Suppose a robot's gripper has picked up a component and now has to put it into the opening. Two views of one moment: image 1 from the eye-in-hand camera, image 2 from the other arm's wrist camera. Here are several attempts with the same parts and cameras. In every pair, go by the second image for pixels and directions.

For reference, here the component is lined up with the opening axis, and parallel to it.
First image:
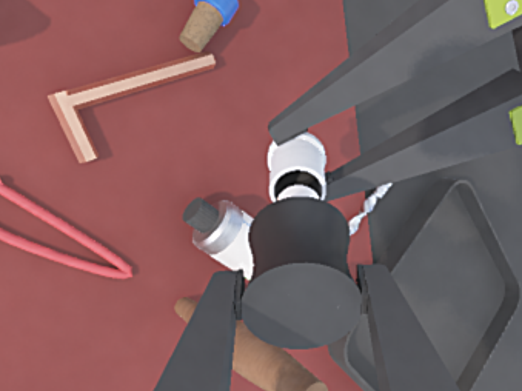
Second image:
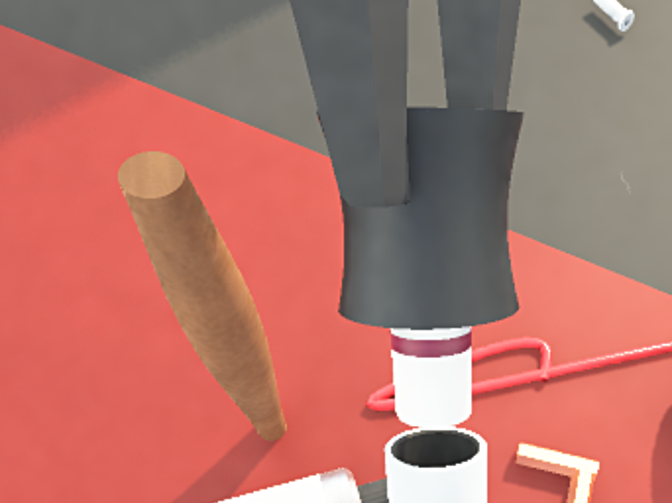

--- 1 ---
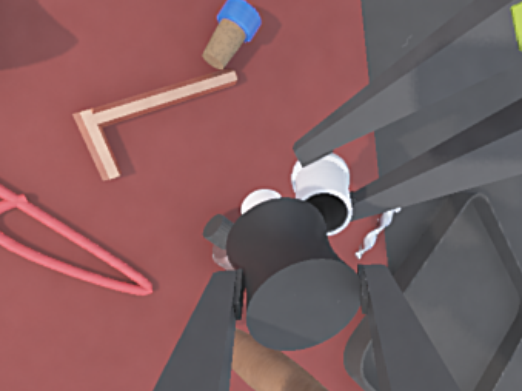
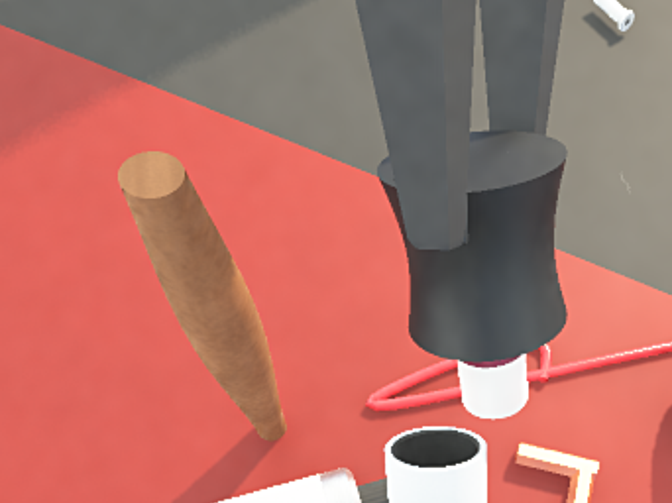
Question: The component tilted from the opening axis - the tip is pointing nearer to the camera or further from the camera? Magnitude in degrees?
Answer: further, 15.4 degrees
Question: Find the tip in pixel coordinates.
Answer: (495,399)
